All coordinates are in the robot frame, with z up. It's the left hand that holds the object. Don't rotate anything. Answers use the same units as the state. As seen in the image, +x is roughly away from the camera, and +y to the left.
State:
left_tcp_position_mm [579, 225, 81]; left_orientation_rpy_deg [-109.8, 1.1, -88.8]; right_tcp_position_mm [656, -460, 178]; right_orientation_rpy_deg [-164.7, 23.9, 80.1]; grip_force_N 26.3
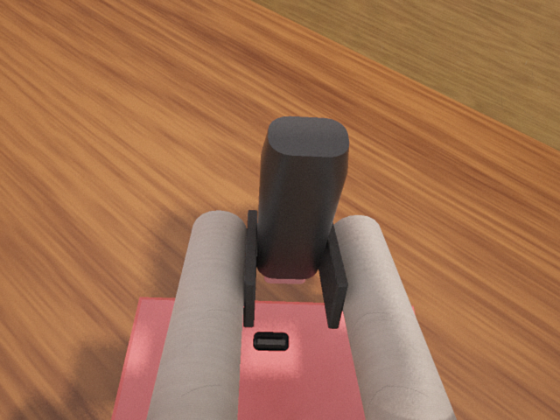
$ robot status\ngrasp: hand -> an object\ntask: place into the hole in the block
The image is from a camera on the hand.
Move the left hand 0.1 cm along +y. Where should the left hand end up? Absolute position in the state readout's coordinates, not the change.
[579, 226, 81]
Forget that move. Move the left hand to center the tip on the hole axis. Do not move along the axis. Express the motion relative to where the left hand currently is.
[-7, 2, 0]
